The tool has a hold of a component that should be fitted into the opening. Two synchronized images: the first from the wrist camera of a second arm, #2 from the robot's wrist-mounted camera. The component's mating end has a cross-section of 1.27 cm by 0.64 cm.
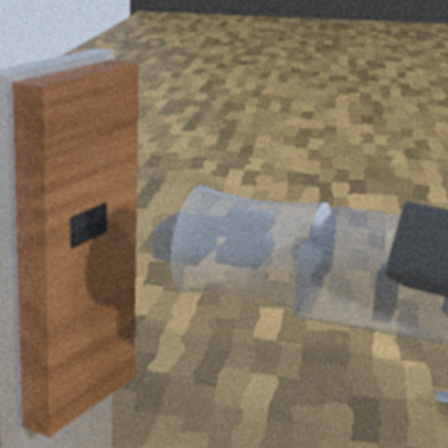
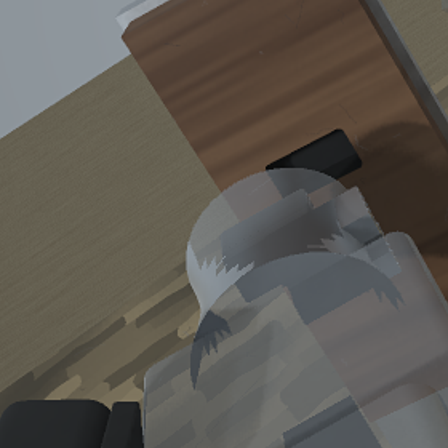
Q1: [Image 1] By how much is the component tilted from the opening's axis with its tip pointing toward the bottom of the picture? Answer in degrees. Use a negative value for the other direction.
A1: +4
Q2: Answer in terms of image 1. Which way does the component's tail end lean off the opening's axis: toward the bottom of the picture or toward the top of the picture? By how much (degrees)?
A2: 4° up
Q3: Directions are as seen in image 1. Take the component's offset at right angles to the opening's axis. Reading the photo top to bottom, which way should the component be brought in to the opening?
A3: Toward the bottom
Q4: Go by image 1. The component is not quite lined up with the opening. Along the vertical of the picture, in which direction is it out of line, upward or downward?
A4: Upward
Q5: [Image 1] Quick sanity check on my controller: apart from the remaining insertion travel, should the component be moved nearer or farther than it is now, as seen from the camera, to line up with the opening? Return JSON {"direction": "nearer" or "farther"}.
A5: {"direction": "farther"}
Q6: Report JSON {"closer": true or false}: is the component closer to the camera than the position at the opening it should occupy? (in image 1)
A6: {"closer": true}
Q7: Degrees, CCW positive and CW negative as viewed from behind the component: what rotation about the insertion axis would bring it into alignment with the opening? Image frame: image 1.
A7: 2°
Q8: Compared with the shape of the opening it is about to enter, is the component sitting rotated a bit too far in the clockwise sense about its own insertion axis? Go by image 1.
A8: Yes
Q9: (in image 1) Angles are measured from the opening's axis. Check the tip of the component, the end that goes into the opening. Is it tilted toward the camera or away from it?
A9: Toward the camera
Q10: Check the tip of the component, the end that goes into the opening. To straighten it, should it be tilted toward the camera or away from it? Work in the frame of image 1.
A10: Away from it
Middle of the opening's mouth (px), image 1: (89, 225)
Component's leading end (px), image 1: (164, 234)
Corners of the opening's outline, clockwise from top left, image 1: (69, 217), (107, 200), (107, 232), (69, 250)
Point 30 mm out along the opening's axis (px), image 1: (212, 254)
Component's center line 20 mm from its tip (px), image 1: (262, 249)
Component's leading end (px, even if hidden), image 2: (272, 228)
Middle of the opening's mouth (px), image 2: (313, 166)
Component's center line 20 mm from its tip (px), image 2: (289, 300)
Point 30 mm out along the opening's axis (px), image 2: (311, 270)
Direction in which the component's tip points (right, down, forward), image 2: [-0.13, -0.18, 0.98]
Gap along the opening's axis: 21.4 mm
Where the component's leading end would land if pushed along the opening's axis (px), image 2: (279, 160)
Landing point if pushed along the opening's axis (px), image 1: (77, 214)
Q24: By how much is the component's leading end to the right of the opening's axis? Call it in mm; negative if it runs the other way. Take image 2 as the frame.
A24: -5.3
